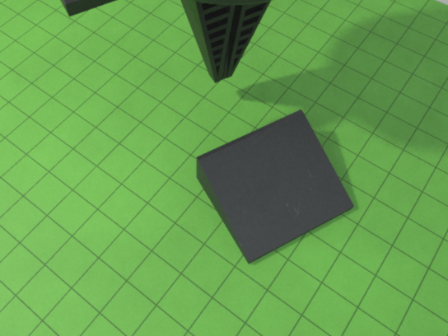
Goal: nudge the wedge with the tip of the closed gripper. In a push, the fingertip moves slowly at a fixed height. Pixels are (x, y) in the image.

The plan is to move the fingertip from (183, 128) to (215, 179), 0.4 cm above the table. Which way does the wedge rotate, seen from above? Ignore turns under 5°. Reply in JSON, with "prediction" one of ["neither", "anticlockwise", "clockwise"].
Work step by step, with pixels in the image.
In the image, it goes mostly down.
The center of mass is at (267, 176).
The push's line passes left of the center of mass.
Pushing down, left of the center of mass, turns it counterclockwise.
Answer: {"prediction": "anticlockwise"}
